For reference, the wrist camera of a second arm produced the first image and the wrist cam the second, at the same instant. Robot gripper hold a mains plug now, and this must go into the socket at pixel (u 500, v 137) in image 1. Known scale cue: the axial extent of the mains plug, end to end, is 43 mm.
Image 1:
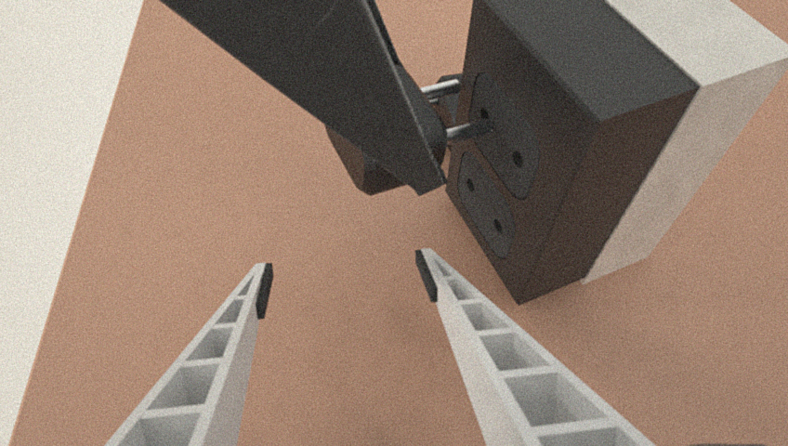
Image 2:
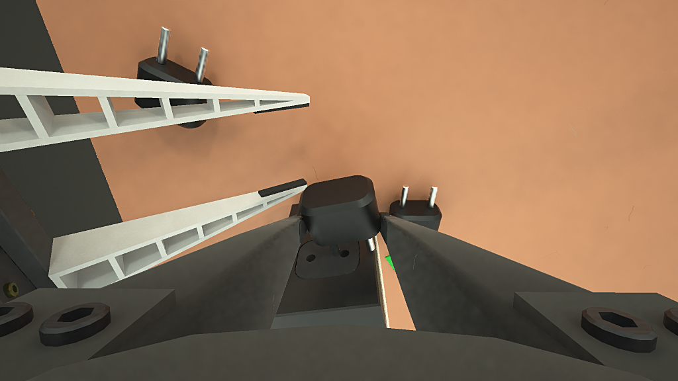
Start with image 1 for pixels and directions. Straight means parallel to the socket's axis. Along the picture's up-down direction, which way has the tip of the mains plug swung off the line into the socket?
Downward
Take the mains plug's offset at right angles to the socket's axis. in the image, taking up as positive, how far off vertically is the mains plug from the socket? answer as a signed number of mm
+11.5 mm
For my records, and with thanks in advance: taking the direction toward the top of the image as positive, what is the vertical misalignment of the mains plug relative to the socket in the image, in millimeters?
+11.5 mm
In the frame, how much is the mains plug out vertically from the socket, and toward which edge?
11.5 mm, toward the top edge
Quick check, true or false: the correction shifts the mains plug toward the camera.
True
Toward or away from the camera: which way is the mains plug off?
Away from the camera
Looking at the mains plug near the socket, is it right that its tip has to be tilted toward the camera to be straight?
Yes
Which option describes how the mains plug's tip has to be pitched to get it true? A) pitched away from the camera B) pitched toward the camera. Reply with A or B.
B
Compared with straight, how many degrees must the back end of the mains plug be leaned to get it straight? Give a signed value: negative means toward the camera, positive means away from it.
+5°
